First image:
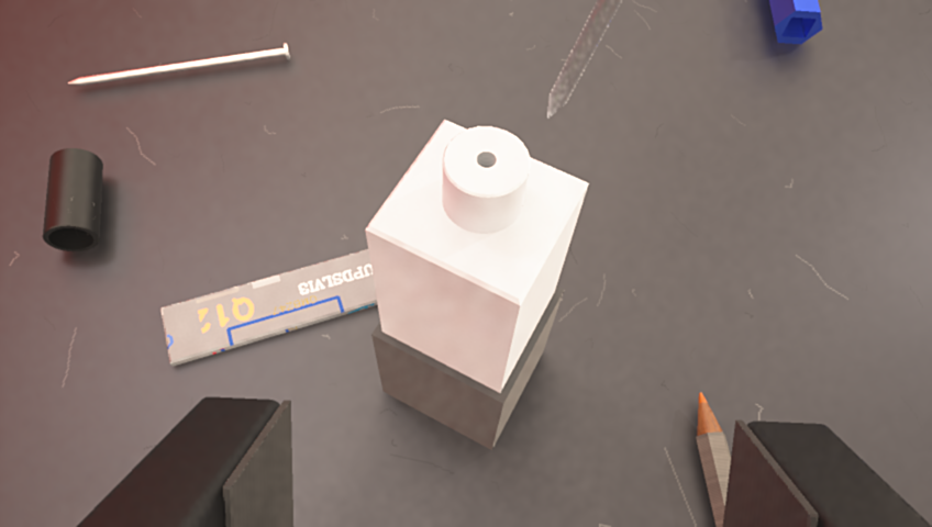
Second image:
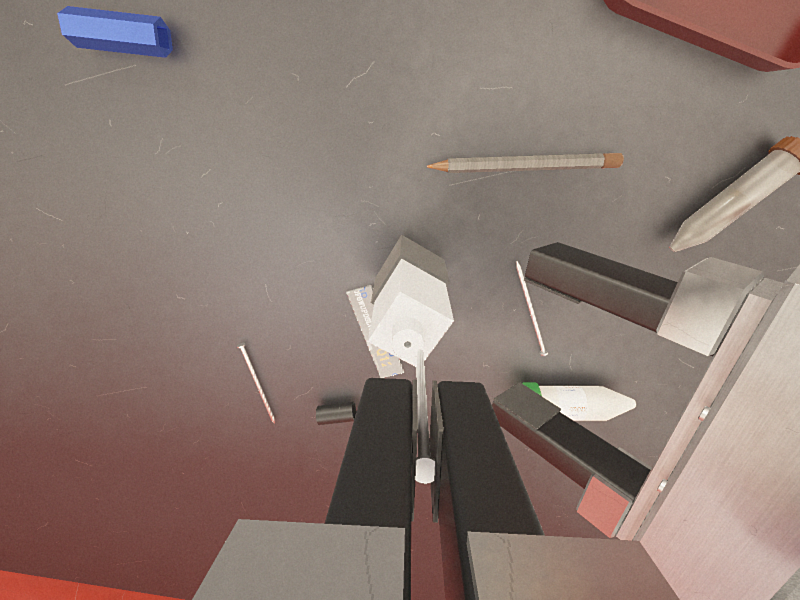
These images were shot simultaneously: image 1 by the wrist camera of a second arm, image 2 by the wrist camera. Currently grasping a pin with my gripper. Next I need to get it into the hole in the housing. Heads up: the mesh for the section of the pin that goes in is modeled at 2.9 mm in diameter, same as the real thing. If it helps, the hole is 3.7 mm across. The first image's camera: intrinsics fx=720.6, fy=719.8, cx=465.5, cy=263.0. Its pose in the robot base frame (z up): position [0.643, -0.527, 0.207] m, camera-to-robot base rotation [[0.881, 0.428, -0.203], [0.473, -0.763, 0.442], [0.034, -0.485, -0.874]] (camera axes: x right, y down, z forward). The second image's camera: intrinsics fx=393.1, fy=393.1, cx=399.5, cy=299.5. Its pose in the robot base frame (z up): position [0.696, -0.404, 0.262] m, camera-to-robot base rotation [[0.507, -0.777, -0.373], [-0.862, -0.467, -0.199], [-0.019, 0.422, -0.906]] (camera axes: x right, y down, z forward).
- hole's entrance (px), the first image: (486, 159)
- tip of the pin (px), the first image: (548, 116)
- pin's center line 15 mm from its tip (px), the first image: (586, 44)
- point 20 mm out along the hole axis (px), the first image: (494, 80)
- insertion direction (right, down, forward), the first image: [-0.03, 0.48, 0.87]
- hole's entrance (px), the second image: (407, 344)
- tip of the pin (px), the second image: (419, 349)
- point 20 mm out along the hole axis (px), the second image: (407, 369)
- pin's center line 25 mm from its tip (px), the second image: (420, 372)
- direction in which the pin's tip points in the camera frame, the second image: [0.03, -0.21, 0.98]
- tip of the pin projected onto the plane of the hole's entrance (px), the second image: (418, 329)
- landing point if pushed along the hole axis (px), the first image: (535, 181)
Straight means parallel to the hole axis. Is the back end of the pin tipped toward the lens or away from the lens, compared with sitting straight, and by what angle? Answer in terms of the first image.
Away from the lens, 3°
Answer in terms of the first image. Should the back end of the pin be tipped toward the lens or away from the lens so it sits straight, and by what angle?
Toward the lens, 3°
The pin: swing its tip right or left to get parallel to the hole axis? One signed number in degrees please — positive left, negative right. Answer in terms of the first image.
-12
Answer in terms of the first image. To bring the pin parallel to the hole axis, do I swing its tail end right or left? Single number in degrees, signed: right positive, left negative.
-12
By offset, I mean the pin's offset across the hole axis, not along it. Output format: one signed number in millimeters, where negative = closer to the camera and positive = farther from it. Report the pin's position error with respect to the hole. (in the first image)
-3.3
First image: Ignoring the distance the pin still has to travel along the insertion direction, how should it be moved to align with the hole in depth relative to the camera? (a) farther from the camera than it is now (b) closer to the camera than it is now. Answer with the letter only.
a
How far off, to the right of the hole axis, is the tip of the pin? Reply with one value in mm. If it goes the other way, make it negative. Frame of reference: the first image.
9.1
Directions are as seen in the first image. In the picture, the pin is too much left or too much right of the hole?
Too much right
